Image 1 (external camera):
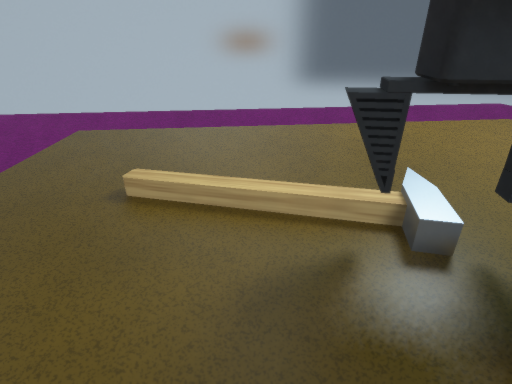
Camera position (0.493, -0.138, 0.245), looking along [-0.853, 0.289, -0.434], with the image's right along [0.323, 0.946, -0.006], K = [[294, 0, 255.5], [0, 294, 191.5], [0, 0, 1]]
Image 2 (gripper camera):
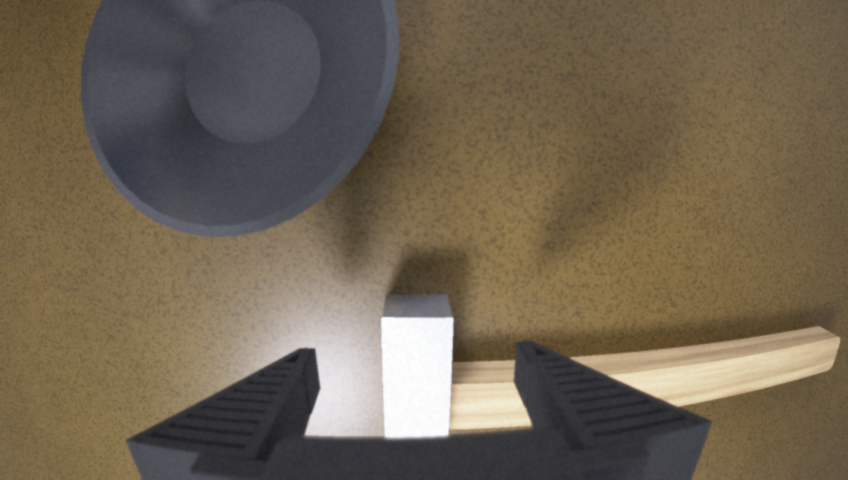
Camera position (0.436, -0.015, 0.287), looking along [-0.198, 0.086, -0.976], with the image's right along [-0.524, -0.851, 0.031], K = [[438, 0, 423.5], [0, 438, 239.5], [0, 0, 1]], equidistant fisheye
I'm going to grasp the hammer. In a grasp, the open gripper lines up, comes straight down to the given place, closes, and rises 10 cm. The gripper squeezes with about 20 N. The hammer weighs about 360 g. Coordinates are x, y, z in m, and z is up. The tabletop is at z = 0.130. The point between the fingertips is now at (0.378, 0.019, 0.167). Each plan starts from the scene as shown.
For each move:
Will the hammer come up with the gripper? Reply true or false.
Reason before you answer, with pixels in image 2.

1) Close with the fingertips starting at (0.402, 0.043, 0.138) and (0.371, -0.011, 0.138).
Open fingertips: (326, 311) and (494, 306)
Their height above the table: 0.008 m
Way in: clear.
The fingers overlap it by 0.015 m from their tips.
Width at the pads: 0.022 m
Once gripped, the pads press on it head-on.
Weight: about 360 g
Center of mass: (461, 392), 0.039 m horizontally from the middle of where it's gripped
The pads can hold that.
Answer: true

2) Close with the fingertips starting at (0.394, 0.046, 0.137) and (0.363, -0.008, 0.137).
Open fingertips: (333, 330) and (497, 325)
Their height above the table: 0.007 m
Way in: clear.
The fingers overlap it by 0.017 m from their tips.
Width at the pads: 0.023 m
Once gripped, the pads press on it head-on.
Weight: about 360 g
Center of mass: (461, 392), 0.031 m horizontally from the middle of where it's gripped
The pads can hold that.
Answer: true

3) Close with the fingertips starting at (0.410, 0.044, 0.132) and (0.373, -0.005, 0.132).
Open fingertips: (314, 290) and (477, 303)
Their height above the table: 0.002 m
Way in: clear.
The fingers overlap it by 0.021 m from their tips.
Width at the pads: 0.024 m
Once gripped, the pads press on it about 5° from head-on.
Weight: about 360 g
Center of mass: (461, 392), 0.039 m horizontally from the middle of where it's gripped
The pads can hold that.
Answer: true

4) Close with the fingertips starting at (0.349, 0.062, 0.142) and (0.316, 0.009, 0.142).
Open fingertips: (365, 437) and (515, 434)
Their height above the table: 0.012 m
Way in: clear.
The fingers overlap it by 0.011 m from their tips.
Width at the pads: 0.022 m
Once gripped, the pads press on it about 15° from head-on.
Weight: about 360 g
Center of mass: (461, 392), 0.028 m horizontally from the middle of where it's gripped
The pads can hold that.
Answer: true

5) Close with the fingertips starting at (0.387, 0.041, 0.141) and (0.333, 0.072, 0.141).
Open fingertips: (353, 344) and (367, 468)
Their height above the table: 0.011 m
Way in: clear.
Between the pads: nothing. They close 0.003 m to the side of it.
Answer: false
